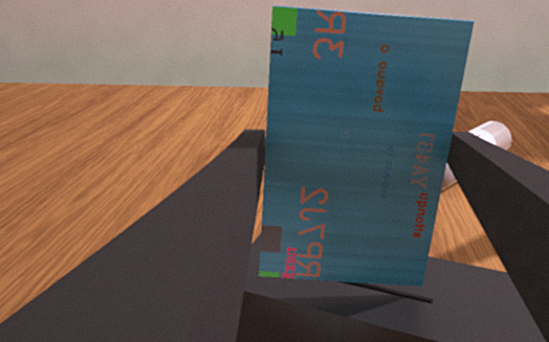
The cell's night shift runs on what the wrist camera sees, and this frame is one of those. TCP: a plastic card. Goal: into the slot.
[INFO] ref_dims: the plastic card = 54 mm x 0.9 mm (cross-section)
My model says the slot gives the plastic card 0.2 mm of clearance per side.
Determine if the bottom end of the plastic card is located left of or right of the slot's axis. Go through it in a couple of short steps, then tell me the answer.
Leading end at (340, 281), slot at (349, 281)
Gap along the axis ≈ 4.4 mm
Pushed straight in, it lands at (340, 291)
Its miss has a component of 8.2 px left
Scale that way ≈ 2.97 px/mm
Offset = 8.2 / 2.97 = 2.8 mm
Answer: Left
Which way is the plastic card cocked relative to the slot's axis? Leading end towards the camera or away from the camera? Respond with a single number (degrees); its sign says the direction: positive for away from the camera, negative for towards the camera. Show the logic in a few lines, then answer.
If it were straight, the plastic card would be seen about 50° from end-on
It's seen about 53° from end-on
Its top leans 53 - 50 = 3° away from the camera, so its leading end points towards the camera
Answer: -3
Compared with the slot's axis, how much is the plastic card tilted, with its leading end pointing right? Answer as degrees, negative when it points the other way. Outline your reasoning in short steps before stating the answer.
Leading end at (340, 281)
50 mm back along its center line: (358, 139)
If it were straight, that would be at (344, 141)
The difference has a component of 13.3 px right
At about 3.45 px/mm, that's 13.3 / 3.45 = 3.9 mm
Its top leans asin(3.9 / 50) = 4° that way, so its leading end points left
Answer: -4
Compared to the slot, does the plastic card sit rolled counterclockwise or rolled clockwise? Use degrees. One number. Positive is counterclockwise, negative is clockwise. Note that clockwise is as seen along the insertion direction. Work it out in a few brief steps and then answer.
Across its leading end, its midline runs from (263, 276) to (417, 286)
Matched to the slot, that would run from (269, 260) to (419, 303)
So it's rolled about 20° counterclockwise
Answer: 20
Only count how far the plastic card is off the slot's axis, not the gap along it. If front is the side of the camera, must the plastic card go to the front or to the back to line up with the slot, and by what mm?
To the back, 5.2 mm.
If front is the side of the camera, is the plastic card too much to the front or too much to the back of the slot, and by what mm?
Too much to the front, 5.2 mm.
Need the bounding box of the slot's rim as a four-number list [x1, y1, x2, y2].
[277, 264, 428, 301]
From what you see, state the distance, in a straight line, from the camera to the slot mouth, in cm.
16.1 cm
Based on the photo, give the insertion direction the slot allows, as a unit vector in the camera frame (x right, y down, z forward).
[0.01, 0.93, 0.36]
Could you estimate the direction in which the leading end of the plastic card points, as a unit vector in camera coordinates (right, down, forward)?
[-0.07, 0.94, 0.32]
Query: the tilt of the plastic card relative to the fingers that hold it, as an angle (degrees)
91
